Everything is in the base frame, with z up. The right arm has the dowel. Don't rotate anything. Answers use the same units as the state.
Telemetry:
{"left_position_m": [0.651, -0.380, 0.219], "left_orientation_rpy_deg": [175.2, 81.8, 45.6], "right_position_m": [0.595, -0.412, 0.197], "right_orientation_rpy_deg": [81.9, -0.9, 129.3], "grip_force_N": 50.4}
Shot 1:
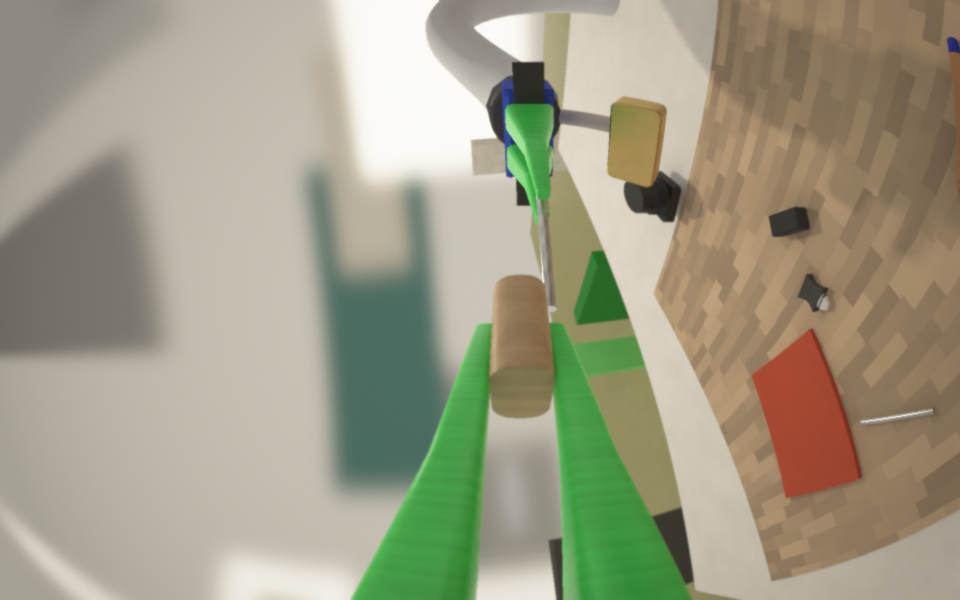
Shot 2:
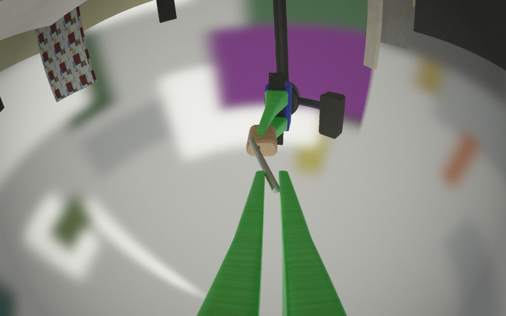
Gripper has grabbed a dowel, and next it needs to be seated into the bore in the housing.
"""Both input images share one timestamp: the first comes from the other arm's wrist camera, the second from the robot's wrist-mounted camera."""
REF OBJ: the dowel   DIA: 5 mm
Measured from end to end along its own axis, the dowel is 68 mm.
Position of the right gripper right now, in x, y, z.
[0.595, -0.412, 0.197]
